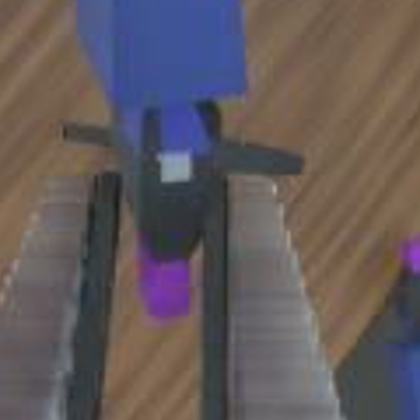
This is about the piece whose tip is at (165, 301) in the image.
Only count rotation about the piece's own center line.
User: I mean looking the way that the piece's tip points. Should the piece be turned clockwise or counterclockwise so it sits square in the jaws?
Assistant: clockwise
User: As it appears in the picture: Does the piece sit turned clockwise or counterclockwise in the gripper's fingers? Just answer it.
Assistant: counterclockwise
